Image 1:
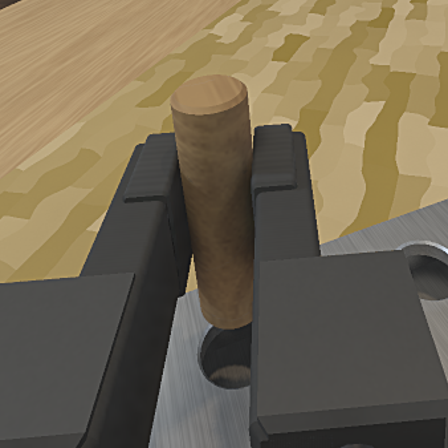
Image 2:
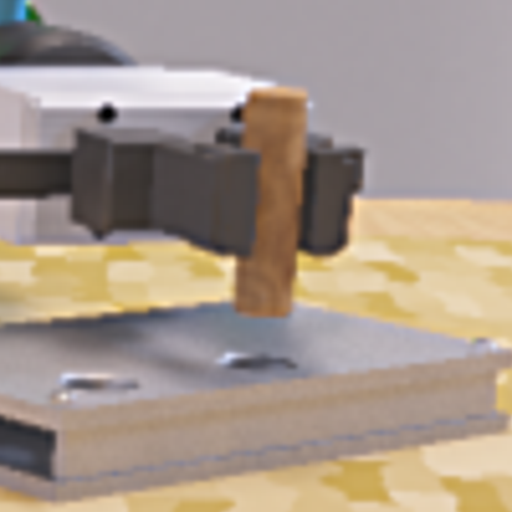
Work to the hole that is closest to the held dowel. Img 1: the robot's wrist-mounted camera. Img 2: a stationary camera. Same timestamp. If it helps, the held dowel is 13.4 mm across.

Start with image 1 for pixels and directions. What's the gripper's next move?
It's lined up and straight, so guide it straight in.
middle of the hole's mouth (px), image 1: (238, 345)
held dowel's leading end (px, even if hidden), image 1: (233, 301)
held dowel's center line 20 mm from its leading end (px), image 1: (224, 222)
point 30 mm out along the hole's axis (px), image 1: (224, 231)
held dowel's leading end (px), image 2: (262, 312)
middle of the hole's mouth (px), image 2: (256, 363)
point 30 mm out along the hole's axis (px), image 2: (266, 227)
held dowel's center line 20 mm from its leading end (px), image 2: (268, 221)
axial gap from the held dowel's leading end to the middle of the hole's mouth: 11.3 mm
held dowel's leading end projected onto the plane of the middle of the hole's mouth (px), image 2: (258, 363)
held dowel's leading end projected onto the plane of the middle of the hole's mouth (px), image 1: (238, 341)
